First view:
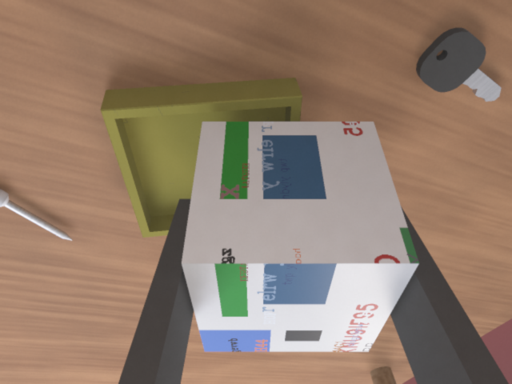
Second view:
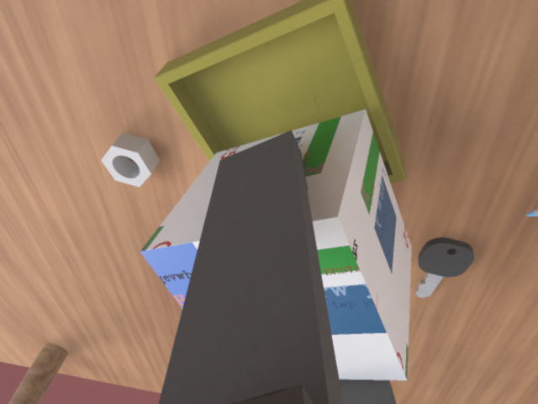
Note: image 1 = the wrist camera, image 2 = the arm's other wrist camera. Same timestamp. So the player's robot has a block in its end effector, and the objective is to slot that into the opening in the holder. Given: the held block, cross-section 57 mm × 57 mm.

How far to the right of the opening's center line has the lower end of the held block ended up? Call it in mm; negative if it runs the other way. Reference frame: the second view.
16
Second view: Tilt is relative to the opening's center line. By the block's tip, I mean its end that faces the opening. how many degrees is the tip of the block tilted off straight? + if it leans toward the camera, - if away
-4°
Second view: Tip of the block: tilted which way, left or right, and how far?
6° to the right
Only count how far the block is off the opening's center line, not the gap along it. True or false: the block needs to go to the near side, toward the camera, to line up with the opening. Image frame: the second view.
True
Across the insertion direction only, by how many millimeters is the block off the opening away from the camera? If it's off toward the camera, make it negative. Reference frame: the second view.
+22 mm
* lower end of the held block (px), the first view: [283, 180]
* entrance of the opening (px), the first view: [211, 176]
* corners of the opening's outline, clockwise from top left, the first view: [114, 118], [291, 106], [283, 219], [149, 232]
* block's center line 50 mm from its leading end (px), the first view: [291, 300]
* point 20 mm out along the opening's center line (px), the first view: [214, 214]
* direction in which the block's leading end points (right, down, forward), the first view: [0.00, -0.74, 0.67]
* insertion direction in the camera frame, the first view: [-0.12, -0.70, 0.70]
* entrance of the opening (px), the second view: [283, 130]
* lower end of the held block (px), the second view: [313, 199]
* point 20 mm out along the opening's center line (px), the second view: [272, 164]
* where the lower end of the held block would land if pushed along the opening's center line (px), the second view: [316, 187]
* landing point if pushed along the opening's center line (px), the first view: [280, 168]
